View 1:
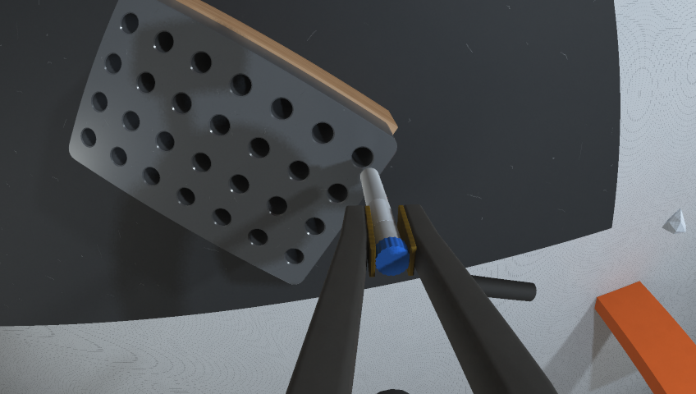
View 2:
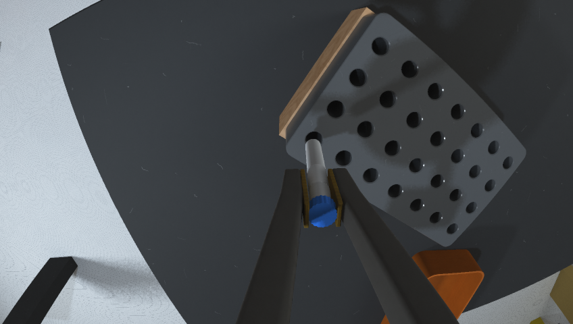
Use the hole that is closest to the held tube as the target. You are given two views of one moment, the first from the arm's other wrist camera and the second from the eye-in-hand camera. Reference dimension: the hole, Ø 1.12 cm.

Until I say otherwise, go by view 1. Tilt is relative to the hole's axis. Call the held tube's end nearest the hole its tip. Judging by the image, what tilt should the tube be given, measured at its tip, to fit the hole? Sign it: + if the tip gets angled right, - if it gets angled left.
2°
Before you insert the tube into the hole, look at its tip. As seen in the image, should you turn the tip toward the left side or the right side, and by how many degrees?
The right side, 2 degrees
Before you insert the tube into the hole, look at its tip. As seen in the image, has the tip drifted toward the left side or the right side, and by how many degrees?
The left side, 2 degrees
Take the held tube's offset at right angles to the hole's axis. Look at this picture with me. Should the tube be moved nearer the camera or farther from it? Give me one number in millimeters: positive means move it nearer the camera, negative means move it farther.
+3.6 mm
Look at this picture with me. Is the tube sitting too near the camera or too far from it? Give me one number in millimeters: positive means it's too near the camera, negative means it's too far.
-3.6 mm
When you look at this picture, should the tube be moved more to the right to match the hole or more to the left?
left
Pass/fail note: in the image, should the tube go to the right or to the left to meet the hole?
To the left
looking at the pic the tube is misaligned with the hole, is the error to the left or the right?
to the right
